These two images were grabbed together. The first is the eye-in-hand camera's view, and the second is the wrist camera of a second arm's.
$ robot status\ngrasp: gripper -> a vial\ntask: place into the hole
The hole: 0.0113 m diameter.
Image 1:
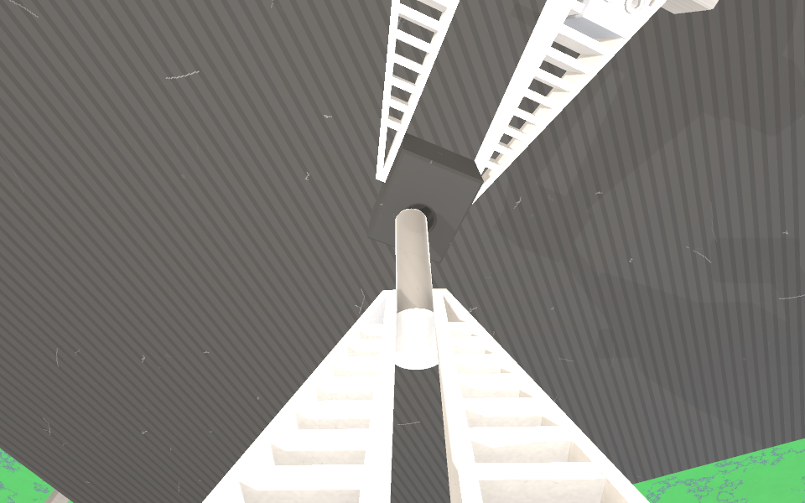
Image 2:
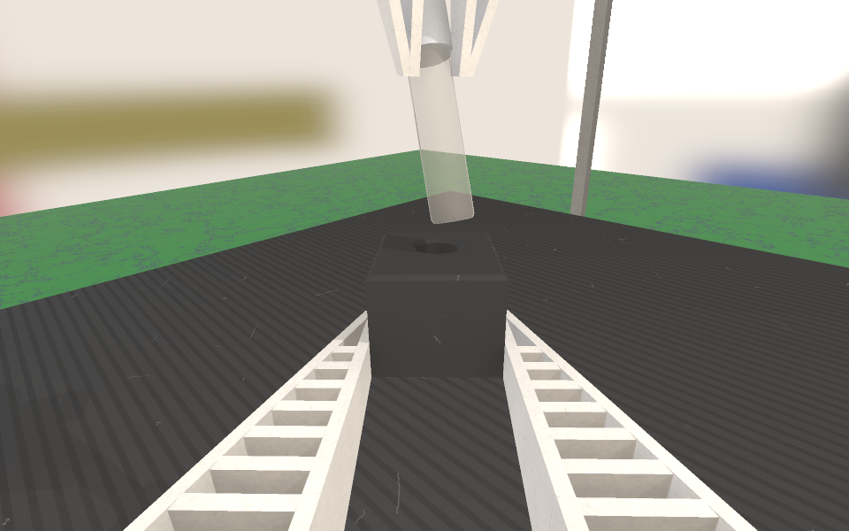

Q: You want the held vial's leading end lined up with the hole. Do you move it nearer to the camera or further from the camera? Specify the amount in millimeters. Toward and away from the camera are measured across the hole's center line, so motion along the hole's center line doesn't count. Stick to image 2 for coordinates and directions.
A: Further, 2 mm
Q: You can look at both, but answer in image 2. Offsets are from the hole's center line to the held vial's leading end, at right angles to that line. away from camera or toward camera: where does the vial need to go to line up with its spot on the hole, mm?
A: away from camera, 2 mm
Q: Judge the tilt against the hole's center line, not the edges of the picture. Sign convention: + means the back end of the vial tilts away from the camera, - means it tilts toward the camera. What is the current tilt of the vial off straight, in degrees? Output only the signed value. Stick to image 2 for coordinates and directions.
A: +17
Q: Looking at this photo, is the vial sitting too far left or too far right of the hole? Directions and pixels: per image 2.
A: It's sitting too far right.
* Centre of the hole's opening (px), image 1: (418, 220)
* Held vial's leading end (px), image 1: (411, 218)
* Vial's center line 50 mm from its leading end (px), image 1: (417, 353)
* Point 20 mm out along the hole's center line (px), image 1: (419, 246)
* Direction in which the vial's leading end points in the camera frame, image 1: [-0.01, -0.76, 0.65]
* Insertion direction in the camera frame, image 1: [0.02, -0.49, 0.87]
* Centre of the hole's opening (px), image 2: (436, 245)
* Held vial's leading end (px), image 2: (453, 220)
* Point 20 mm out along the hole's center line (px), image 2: (436, 166)
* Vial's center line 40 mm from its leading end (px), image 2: (427, 56)
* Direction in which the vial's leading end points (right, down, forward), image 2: [0.16, 0.99, 0.03]
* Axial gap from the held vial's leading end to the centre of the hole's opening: 7 mm
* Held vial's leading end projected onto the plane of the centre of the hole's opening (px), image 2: (453, 248)
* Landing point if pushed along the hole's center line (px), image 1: (410, 210)
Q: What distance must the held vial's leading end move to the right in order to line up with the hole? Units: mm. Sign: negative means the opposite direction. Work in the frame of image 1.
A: 3
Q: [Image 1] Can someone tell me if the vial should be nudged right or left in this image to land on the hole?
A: It should be nudged right.
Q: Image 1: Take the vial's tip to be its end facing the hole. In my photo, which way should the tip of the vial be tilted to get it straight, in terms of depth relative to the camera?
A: Away from the camera
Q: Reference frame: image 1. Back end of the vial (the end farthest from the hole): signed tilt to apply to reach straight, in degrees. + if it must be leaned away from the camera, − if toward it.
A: -20°
